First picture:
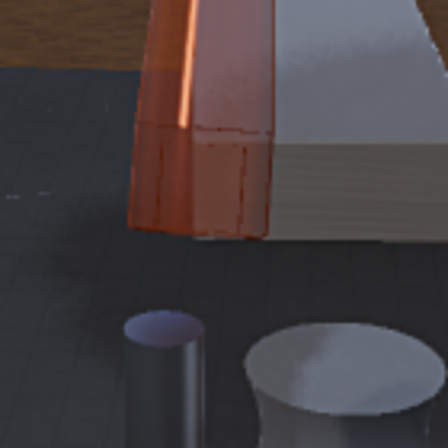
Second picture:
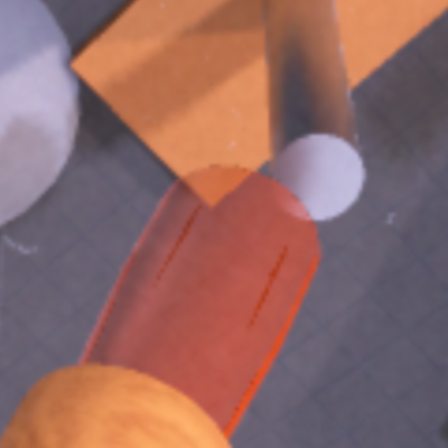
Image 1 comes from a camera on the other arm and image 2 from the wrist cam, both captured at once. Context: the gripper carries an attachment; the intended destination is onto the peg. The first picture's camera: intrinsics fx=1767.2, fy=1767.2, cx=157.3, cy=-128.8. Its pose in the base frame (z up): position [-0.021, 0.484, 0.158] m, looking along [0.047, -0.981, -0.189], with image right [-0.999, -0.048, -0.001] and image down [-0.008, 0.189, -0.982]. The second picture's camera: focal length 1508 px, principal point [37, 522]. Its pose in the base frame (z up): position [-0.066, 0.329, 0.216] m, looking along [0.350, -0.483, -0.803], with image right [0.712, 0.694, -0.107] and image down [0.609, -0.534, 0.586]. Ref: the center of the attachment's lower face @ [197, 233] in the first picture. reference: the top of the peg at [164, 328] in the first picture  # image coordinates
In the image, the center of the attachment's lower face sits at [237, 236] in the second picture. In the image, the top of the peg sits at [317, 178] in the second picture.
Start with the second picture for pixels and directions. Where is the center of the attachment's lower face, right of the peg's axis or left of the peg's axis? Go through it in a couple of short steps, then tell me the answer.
Leading end at [237, 236], peg at [317, 178]
Gap along the axis ≈ 8.6 mm
Pushed straight on, it lands at [237, 200]
Its miss has a component of 80.5 px left
Scale that way ≈ 9.83 px/mm
Offset = 80.5 / 9.83 = 8.2 mm
Final answer: Left

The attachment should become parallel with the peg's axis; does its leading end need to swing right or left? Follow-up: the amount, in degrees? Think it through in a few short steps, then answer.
Leading end at [237, 236]
20 mm back along its center line: [172, 364]
If it were straight, that would be at [237, 334]
The difference has a component of 68.4 px left
At about 11.17 px/mm, that's 68.4 / 11.17 = 6.1 mm
Its tail end leans asin(6.1 / 20) = 18° that way, so its leading end points right
Final answer: Left, 18°

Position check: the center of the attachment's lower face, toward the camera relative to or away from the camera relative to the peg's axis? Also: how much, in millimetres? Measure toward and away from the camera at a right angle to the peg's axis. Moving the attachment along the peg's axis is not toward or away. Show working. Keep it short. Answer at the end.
The second picture: leading end at [237, 236], peg at [317, 178]
The first picture: leading end at [197, 233], peg at [164, 328]
Let g be the gap along the axis, d the offset away from the second picture's camera, and s the offset to the right in the second picture
s ≈ -8.2 mm
In the second picture it looks 4.5 mm out along the axis: 0.4 g + 0.92 d + 0.06 s = 4.5
In the first picture it looks 11.0 mm out along the axis: 0.9 g + 0.28 d - 0.33 s = 11.0
Solving: g = 8.7 mm, d = 1.6 mm
Final answer: Away, 1.6 mm

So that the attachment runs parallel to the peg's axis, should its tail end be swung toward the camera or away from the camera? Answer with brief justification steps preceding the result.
Leading end at [237, 236]
20 mm back along its center line: [172, 364]
If it were straight, that would be at [237, 334]
The difference has a component of 31.7 px away from the camera
At about 9.74 px/mm, that's 31.7 / 9.74 = 3.3 mm
Its tail end leans asin(3.3 / 20) = 9° that way, so its leading end points toward the camera
Final answer: Toward

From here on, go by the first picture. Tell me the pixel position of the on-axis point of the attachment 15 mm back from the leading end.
[206, 106]

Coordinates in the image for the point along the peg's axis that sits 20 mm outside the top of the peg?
[164, 164]

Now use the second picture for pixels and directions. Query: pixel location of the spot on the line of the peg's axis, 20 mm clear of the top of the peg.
[326, 265]

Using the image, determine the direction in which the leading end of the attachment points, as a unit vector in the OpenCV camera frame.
[0.38, -0.70, 0.61]

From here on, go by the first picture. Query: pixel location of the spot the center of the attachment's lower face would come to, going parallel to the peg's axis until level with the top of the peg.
[197, 301]

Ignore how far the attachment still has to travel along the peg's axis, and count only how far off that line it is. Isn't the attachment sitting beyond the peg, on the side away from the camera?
Yes
